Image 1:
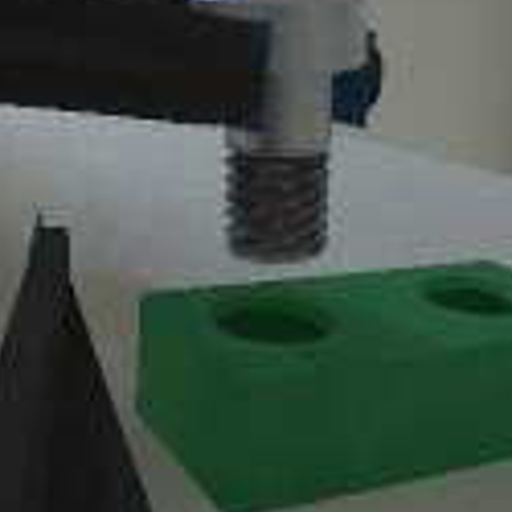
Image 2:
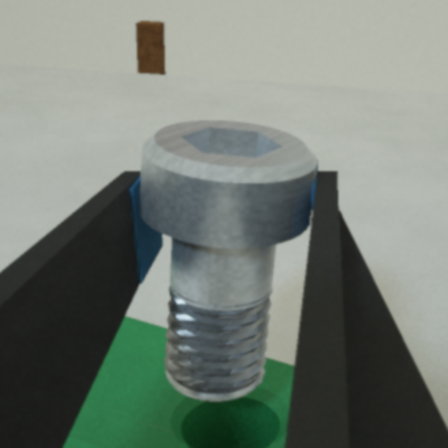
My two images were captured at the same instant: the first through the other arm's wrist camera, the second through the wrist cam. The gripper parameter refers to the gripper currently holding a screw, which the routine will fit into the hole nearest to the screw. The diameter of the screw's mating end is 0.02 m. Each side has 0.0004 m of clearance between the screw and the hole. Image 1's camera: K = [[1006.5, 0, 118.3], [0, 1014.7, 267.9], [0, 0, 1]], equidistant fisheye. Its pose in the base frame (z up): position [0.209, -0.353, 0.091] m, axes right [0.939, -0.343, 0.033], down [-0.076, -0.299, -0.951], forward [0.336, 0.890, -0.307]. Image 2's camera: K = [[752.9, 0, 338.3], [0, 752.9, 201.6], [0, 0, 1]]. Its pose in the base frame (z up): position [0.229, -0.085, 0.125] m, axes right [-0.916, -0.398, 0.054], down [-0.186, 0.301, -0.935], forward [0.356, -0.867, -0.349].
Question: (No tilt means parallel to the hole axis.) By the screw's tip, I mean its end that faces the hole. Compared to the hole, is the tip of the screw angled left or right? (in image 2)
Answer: Left.
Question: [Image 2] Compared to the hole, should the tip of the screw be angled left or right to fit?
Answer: Right.
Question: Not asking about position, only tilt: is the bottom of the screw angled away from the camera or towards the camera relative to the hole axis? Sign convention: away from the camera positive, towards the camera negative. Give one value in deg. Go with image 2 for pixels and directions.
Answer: +1
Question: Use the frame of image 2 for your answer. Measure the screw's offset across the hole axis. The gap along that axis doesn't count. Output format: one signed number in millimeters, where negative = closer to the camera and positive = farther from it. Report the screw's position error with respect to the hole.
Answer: -2.3
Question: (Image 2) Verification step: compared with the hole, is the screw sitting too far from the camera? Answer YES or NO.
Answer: NO
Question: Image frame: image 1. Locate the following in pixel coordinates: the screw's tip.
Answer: [275, 248]
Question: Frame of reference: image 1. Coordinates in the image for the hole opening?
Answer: [271, 318]
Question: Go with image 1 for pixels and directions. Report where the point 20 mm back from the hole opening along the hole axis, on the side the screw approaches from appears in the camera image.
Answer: [280, 214]
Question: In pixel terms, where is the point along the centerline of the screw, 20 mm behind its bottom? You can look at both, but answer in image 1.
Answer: [277, 143]
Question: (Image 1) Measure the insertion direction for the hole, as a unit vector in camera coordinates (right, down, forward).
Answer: [-0.03, 0.95, 0.31]
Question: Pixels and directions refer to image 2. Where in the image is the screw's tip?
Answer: [214, 373]
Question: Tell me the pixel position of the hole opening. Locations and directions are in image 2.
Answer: [231, 417]
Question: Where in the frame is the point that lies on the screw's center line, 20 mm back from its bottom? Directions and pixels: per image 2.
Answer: [221, 285]
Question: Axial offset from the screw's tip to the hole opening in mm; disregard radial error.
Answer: 12.5 mm
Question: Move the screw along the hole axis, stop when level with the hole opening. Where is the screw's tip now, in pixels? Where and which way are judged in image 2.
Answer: [214, 425]
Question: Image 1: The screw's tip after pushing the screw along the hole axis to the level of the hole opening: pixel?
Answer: [269, 310]
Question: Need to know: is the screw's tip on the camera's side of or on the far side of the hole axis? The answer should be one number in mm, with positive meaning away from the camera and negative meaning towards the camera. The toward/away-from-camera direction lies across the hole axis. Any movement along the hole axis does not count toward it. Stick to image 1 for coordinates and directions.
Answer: +4.0
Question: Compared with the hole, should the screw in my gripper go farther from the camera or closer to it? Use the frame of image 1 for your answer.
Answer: It should go closer to the camera.
